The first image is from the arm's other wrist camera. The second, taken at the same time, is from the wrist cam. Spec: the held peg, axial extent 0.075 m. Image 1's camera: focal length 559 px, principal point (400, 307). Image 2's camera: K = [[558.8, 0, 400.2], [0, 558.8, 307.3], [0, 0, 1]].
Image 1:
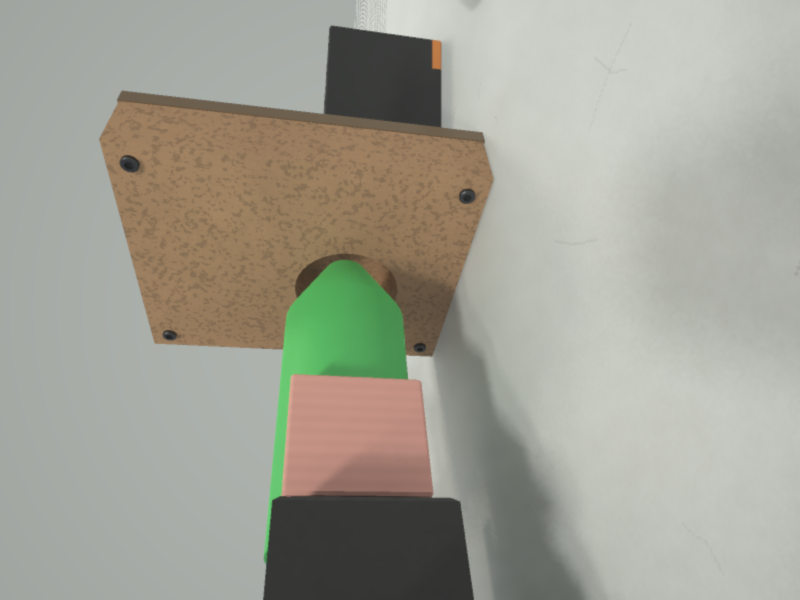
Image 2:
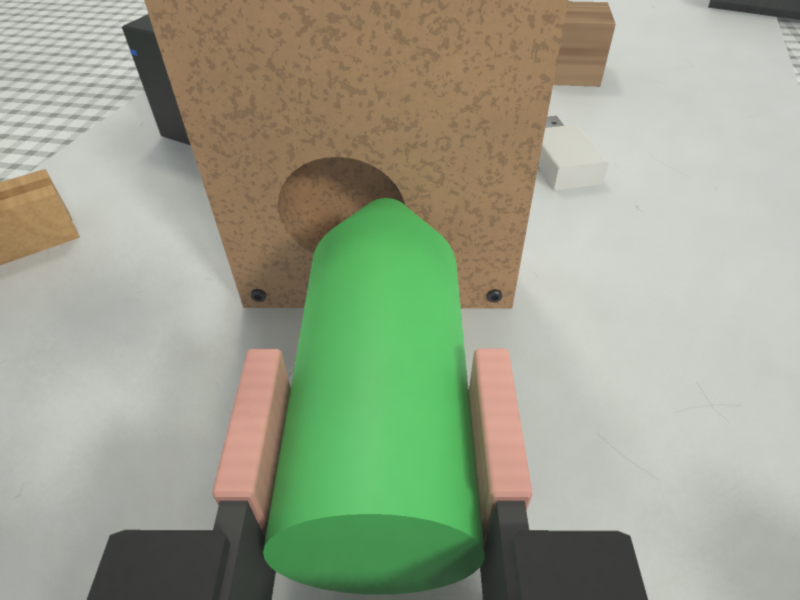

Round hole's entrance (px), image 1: (346, 290)
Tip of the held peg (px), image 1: (345, 274)
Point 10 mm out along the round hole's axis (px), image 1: (346, 316)
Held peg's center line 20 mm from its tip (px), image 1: (345, 330)
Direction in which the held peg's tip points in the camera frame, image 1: [-0.07, -0.74, 0.67]
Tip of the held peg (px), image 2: (386, 218)
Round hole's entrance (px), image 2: (342, 213)
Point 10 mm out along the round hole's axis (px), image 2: (338, 240)
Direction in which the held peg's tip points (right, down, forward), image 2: [0.00, -0.73, 0.69]
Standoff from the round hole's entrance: 3.9 mm
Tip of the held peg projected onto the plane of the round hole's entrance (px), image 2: (386, 208)
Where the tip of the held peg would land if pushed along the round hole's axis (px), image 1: (345, 264)

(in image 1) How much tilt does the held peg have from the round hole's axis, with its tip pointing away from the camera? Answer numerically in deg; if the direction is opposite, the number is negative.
1

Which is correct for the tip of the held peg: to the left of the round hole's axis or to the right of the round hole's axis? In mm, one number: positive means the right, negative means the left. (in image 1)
-0.4

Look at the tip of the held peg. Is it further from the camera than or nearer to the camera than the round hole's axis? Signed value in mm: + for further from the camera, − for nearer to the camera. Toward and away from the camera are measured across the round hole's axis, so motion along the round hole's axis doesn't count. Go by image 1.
-10.6
